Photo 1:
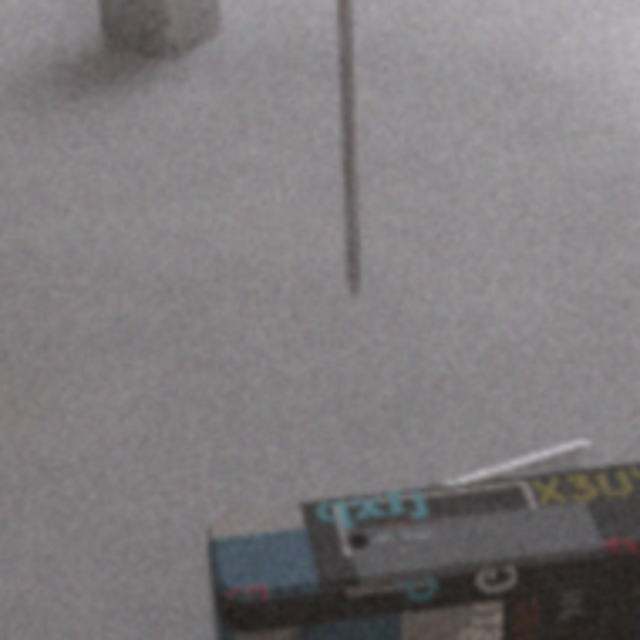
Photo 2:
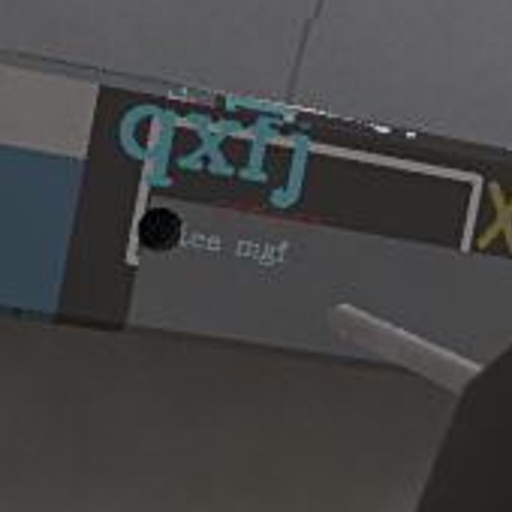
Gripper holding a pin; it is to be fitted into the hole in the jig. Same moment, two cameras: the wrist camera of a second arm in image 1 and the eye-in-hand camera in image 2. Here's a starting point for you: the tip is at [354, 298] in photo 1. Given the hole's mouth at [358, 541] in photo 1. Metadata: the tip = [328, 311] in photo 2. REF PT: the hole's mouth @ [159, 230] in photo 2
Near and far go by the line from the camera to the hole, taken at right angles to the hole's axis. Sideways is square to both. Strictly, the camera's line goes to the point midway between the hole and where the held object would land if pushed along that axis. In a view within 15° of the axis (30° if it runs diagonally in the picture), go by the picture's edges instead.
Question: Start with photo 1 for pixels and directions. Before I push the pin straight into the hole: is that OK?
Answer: Yes. It's lined up and straight, so push it straight in.
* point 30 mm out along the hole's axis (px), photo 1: [352, 365]
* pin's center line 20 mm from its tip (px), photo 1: [350, 160]
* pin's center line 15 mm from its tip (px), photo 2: [408, 350]
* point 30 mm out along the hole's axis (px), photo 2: [273, 282]
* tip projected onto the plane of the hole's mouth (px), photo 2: [165, 235]
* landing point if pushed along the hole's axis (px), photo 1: [362, 542]
